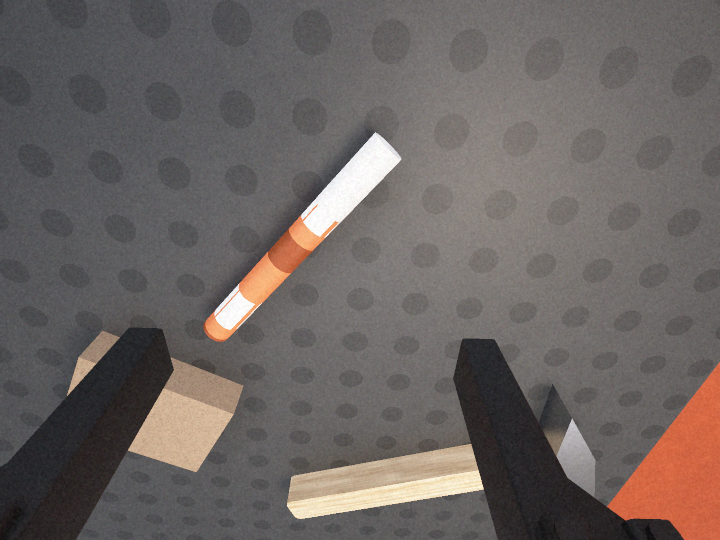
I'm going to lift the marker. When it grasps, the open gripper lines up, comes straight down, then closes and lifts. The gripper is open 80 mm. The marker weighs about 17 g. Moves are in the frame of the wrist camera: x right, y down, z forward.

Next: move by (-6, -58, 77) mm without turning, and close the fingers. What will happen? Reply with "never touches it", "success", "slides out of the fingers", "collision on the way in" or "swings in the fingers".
success
